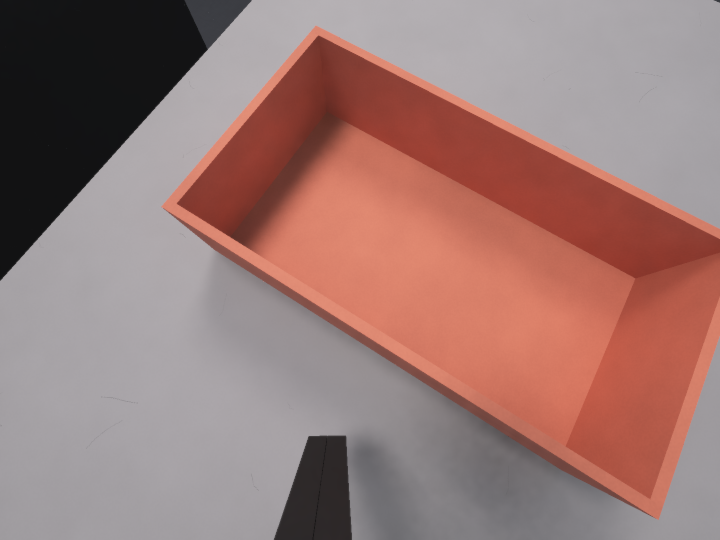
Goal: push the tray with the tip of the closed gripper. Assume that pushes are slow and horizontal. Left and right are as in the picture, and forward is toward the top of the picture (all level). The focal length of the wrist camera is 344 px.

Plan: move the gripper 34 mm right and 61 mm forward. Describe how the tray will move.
It slides along with almost no turn.

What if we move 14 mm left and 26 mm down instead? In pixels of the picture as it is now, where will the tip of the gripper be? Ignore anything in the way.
(299, 433)

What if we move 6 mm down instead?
(329, 444)

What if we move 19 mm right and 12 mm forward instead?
(382, 410)

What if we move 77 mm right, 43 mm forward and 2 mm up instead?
(531, 325)
